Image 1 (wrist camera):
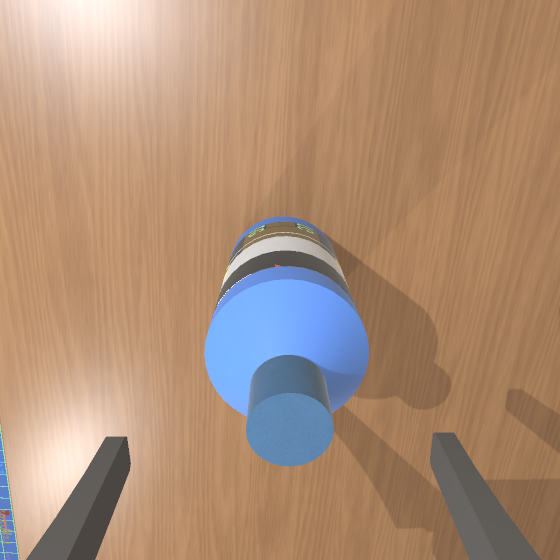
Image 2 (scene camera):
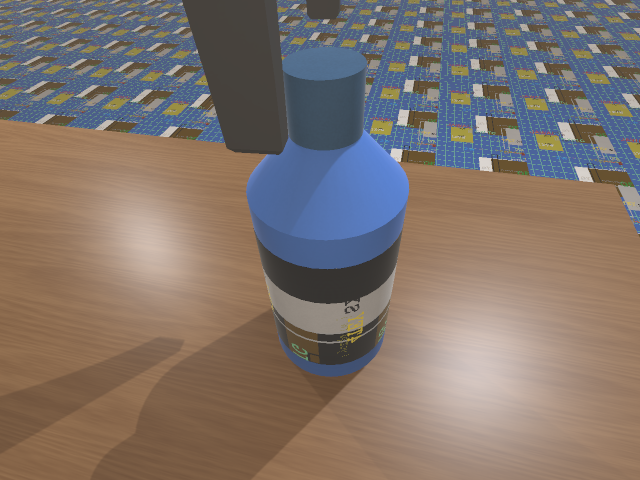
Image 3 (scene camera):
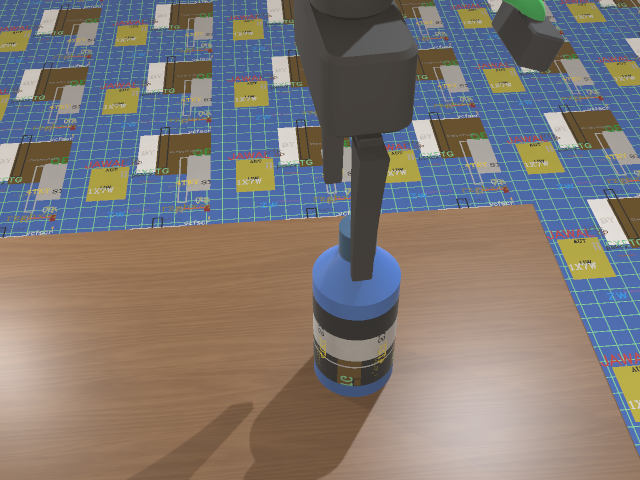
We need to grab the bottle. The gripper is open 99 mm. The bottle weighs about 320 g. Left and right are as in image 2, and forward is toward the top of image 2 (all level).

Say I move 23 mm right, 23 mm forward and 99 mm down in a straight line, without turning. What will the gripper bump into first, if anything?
The bottle
